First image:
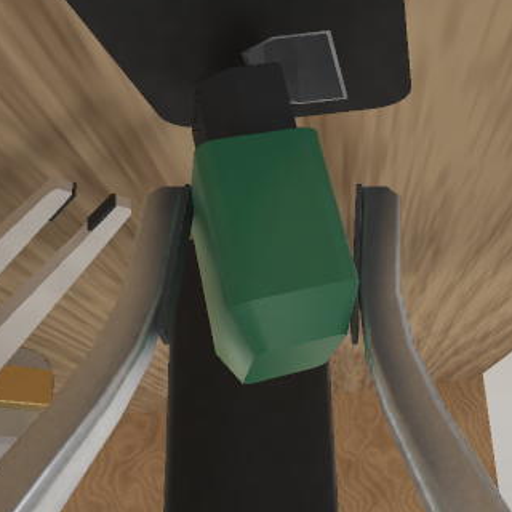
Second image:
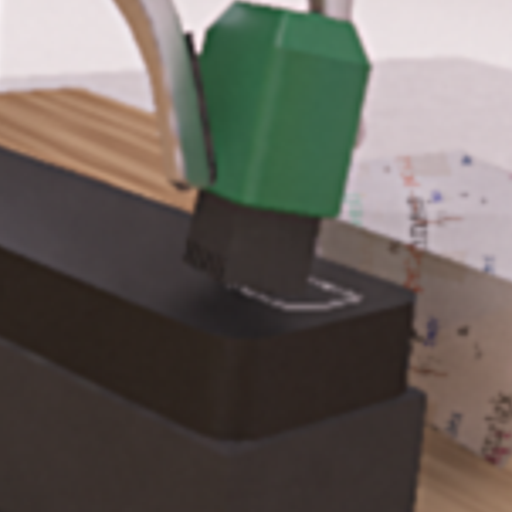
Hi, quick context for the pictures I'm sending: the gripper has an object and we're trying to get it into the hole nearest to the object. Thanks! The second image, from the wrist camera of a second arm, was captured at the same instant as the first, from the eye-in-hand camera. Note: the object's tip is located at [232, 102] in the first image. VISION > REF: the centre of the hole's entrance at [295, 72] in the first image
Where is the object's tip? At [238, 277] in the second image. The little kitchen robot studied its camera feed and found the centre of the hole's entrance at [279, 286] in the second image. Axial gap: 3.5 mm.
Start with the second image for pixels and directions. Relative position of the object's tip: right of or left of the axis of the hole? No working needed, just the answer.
Left
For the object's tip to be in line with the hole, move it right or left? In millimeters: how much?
Right, 6.8 mm
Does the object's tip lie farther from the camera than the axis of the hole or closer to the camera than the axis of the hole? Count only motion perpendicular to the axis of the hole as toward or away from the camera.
Closer
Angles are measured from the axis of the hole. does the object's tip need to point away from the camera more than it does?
yes
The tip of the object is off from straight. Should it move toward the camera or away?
away
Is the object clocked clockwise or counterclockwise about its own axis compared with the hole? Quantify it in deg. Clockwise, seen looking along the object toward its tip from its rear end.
Clockwise, 18.7°
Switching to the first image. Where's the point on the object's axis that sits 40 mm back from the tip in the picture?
[287, 339]
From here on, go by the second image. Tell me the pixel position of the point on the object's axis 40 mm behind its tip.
[289, 29]
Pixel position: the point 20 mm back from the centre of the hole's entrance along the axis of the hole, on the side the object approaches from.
[289, 167]
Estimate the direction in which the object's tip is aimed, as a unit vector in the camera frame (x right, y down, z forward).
[-0.21, 0.97, 0.14]
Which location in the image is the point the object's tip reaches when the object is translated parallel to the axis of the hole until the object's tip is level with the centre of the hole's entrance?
[236, 298]
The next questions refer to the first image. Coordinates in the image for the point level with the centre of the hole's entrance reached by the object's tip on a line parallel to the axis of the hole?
[232, 82]
